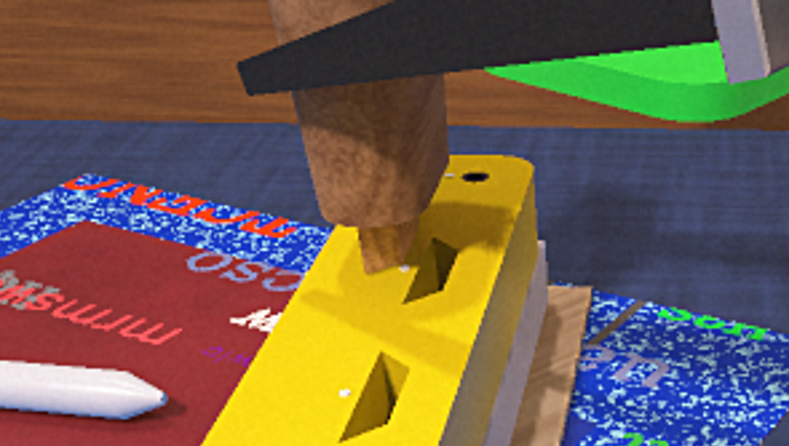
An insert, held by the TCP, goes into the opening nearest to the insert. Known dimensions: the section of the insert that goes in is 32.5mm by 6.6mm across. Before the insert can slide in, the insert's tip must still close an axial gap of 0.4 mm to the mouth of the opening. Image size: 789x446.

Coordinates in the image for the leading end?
(396, 244)
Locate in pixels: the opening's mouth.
(434, 269)
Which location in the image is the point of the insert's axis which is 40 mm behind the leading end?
(367, 48)
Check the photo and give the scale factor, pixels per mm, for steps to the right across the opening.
4.8
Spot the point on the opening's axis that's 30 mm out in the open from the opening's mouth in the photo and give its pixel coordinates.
(418, 122)
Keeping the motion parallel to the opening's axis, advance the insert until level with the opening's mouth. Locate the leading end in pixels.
(396, 246)
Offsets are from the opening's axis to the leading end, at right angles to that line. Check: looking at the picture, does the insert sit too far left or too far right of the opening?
Too far left
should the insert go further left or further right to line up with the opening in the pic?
further right
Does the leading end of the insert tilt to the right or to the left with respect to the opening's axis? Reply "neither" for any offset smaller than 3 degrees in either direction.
neither
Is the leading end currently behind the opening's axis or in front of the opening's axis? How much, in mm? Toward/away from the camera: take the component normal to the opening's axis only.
Behind, 13.5 mm
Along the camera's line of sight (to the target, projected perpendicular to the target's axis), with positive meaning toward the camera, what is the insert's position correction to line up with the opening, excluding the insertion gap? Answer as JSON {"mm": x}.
{"mm": 13.5}
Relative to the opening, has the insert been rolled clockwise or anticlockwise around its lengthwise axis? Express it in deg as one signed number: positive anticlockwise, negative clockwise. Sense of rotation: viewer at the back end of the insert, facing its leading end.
1
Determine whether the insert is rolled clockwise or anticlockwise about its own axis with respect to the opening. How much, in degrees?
Anticlockwise, 1 degree
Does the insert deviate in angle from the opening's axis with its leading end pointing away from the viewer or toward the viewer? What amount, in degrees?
0 degrees
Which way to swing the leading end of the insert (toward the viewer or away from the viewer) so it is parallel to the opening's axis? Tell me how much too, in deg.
0 degrees
